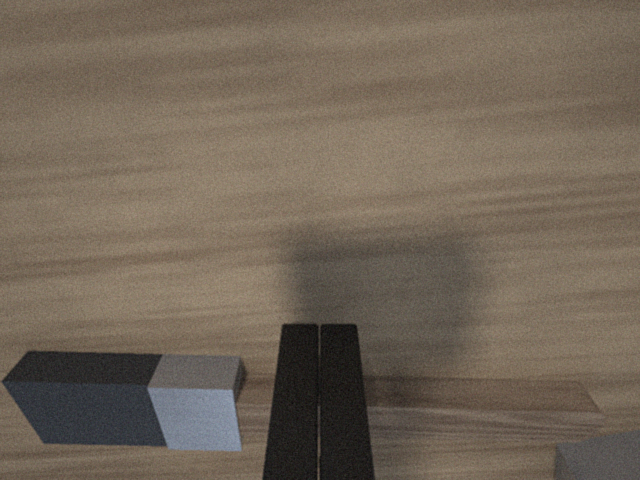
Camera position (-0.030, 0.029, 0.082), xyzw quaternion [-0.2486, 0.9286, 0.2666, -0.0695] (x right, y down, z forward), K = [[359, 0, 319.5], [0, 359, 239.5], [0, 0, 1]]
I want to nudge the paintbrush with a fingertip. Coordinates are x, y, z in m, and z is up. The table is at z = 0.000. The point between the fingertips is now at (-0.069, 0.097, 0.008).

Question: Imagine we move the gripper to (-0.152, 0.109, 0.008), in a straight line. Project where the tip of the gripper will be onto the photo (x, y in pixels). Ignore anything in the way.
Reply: (500, 435)

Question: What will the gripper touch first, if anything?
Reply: The paintbrush
